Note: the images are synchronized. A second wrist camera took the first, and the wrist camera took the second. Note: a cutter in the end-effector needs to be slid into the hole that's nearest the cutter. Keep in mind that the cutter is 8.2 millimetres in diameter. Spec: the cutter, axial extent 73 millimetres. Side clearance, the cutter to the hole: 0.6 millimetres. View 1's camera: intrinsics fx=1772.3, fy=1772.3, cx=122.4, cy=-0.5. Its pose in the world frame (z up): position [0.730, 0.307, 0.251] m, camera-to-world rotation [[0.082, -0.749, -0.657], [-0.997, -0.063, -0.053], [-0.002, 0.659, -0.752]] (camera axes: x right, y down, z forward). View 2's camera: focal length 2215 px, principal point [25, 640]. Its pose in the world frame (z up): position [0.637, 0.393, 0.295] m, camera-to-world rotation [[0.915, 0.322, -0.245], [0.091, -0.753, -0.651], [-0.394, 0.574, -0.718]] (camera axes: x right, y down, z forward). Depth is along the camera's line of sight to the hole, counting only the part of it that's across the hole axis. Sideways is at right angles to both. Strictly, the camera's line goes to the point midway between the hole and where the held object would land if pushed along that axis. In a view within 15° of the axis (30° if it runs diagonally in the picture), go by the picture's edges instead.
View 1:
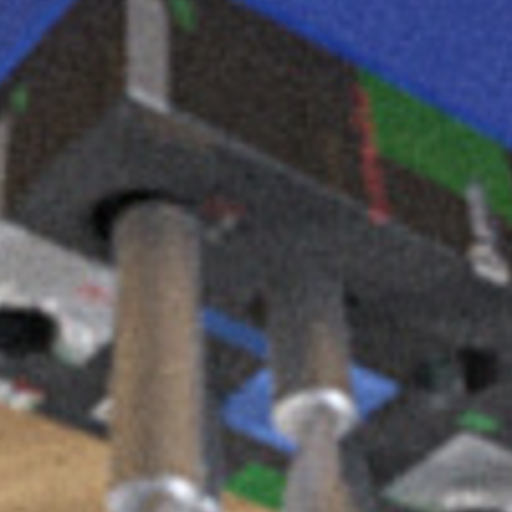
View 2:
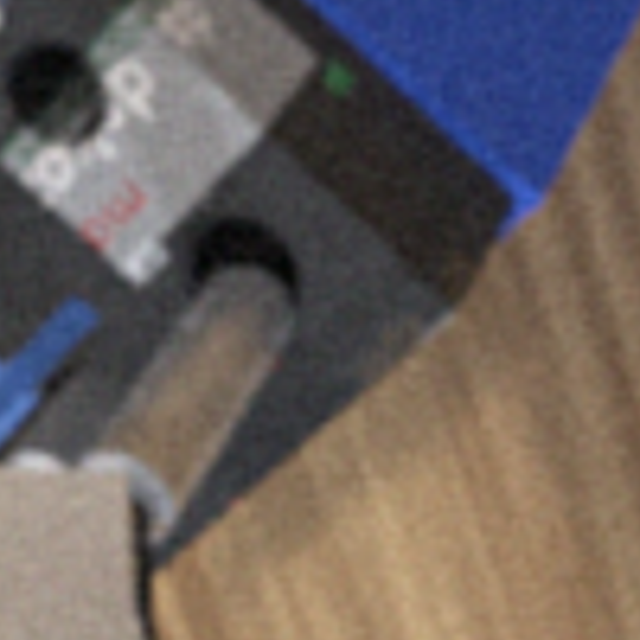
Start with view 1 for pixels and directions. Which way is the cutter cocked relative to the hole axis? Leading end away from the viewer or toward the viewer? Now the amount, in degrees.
Away, 1°
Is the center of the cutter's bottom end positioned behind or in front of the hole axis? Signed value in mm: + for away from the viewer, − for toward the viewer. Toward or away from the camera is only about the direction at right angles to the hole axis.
-2
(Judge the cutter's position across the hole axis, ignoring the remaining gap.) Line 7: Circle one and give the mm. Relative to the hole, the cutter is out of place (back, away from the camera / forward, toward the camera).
Forward, toward the camera, 2 mm
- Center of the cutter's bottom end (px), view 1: [157, 225]
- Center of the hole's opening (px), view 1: [135, 226]
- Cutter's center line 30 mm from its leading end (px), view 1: [155, 483]
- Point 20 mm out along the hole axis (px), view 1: [136, 391]
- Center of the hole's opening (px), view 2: [239, 273]
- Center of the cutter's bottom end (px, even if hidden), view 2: [250, 307]
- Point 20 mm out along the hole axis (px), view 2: [157, 388]
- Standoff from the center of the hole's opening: 1 mm
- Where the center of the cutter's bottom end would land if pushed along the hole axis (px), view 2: [255, 300]
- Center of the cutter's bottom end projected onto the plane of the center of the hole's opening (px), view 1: [157, 215]
